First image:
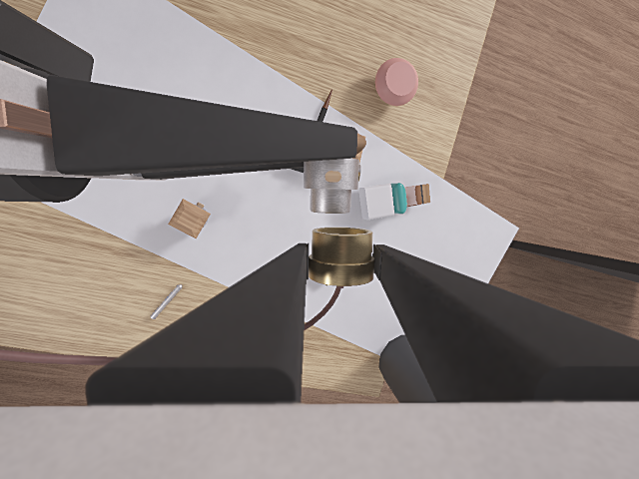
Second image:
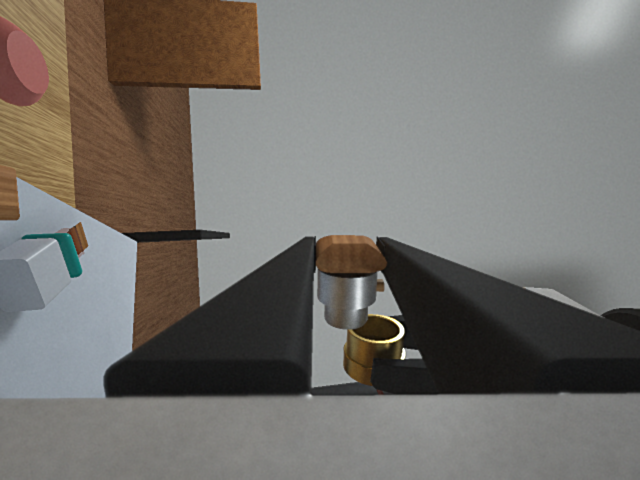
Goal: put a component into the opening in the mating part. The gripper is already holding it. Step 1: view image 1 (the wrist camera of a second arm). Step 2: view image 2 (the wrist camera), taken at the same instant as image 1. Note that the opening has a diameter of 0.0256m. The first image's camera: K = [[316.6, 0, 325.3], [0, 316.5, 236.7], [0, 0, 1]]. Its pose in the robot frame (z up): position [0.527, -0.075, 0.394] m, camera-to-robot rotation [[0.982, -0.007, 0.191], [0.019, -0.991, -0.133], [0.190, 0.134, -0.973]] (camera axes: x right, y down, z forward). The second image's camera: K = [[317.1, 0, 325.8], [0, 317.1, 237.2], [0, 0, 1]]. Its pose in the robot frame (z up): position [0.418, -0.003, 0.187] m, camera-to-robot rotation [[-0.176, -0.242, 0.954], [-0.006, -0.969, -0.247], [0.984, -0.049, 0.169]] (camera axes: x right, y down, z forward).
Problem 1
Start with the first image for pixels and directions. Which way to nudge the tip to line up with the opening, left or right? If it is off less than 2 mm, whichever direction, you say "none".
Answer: Right

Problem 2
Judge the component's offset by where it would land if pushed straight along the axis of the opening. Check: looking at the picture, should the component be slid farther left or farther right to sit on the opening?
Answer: Farther right

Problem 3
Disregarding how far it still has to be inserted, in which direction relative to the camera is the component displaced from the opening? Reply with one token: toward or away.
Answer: away

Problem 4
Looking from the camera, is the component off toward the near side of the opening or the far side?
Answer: Far side
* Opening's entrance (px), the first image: (342, 230)
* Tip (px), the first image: (330, 211)
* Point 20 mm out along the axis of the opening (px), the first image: (343, 190)
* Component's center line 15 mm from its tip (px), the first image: (330, 184)
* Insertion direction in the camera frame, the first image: [-0.02, 0.99, 0.15]
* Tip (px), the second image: (345, 318)
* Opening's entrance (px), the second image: (375, 327)
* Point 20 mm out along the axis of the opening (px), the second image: (377, 293)
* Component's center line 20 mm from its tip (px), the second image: (346, 282)
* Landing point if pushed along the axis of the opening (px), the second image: (345, 332)
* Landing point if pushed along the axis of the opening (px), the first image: (329, 226)

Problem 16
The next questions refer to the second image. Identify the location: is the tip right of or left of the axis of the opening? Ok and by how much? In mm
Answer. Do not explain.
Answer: 16 mm left

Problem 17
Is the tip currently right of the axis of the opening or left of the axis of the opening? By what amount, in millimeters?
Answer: 16 mm left

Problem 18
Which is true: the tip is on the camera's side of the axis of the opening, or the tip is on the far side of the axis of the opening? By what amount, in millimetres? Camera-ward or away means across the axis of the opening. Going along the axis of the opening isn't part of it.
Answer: 8 mm to the camera's side

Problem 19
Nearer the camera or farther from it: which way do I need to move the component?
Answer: Farther from it.
